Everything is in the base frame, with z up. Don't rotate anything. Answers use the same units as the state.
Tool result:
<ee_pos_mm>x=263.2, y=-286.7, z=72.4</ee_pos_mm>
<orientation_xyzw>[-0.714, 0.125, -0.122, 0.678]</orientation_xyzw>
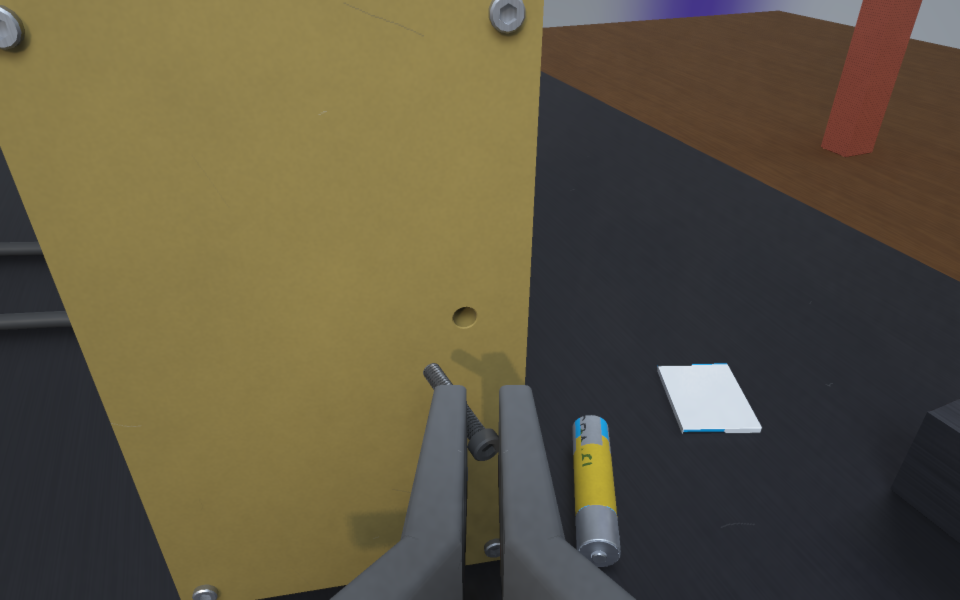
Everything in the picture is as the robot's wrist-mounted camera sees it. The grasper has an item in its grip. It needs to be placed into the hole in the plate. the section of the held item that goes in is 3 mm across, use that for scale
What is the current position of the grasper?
x=263.2, y=-286.7, z=72.4

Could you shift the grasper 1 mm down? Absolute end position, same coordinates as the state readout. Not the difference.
x=263.2, y=-286.7, z=71.4
